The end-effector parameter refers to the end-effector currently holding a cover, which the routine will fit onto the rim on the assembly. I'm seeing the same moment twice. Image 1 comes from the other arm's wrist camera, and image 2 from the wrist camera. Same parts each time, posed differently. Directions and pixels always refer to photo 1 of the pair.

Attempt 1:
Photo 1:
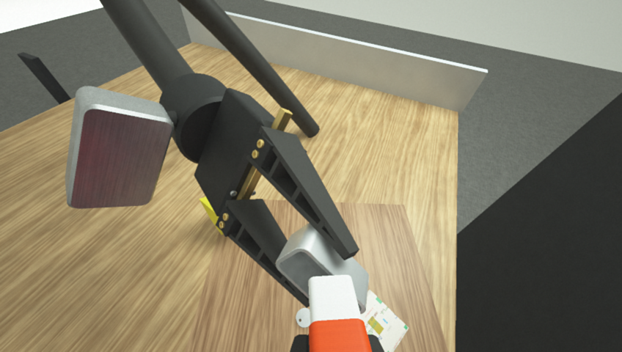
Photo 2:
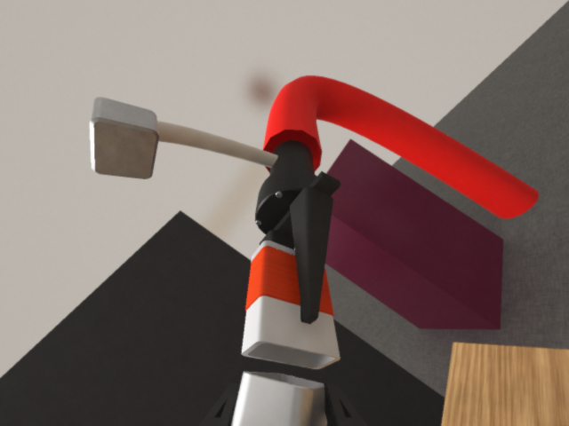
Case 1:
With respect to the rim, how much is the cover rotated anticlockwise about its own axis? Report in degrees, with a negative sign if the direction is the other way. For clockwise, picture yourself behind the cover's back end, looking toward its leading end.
-44.4

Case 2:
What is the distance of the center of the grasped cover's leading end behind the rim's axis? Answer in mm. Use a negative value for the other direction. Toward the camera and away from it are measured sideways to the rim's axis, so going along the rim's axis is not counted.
-4

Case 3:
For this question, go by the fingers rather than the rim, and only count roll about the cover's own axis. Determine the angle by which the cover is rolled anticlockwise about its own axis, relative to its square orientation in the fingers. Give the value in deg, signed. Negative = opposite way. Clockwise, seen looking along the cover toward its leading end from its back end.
16.8

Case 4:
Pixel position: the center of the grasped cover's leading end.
(319, 287)

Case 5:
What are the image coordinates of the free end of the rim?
(329, 308)

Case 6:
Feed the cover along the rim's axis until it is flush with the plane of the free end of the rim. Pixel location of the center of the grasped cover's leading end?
(321, 304)

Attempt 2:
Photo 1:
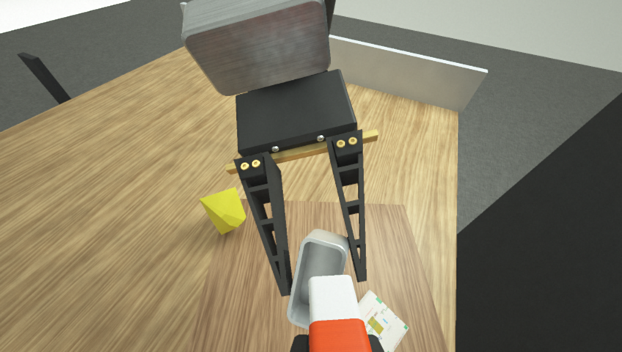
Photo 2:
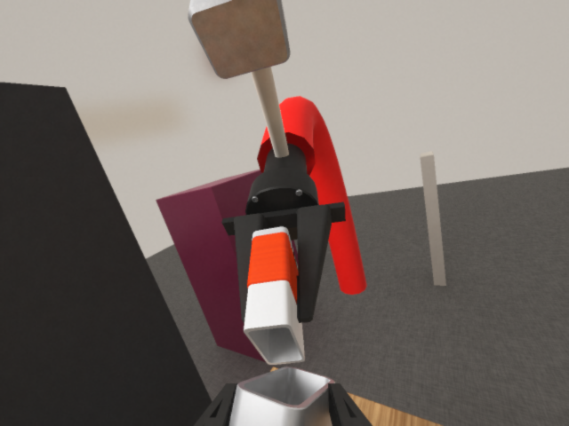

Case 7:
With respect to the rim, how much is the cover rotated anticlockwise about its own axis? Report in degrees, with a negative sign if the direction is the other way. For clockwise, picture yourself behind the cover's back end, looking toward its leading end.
10.9

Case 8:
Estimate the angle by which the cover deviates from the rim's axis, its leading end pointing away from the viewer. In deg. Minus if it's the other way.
-26.4

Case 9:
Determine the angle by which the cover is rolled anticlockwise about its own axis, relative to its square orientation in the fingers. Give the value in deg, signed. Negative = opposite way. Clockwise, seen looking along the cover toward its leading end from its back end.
24.7

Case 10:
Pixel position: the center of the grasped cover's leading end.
(315, 286)

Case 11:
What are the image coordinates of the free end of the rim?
(329, 308)

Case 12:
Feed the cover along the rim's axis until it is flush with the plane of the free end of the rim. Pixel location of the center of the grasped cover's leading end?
(317, 309)

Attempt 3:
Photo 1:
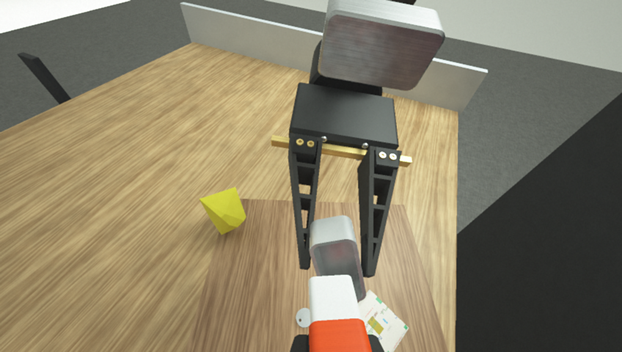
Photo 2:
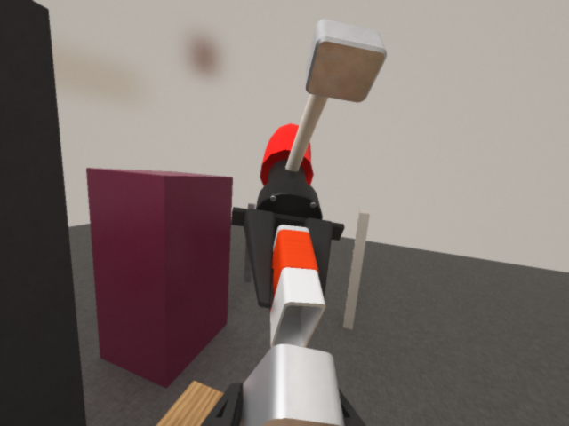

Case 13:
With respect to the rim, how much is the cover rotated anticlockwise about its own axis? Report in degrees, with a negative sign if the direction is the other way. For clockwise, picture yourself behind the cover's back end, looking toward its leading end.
-11.6

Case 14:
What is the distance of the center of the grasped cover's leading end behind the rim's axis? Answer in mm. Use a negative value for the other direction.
2

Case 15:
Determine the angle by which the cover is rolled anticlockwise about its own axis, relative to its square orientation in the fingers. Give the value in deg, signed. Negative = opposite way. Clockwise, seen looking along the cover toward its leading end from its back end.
-22.3

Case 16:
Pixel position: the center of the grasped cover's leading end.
(339, 274)

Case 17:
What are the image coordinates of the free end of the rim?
(329, 308)

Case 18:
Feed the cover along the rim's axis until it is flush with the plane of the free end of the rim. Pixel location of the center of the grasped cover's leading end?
(345, 307)
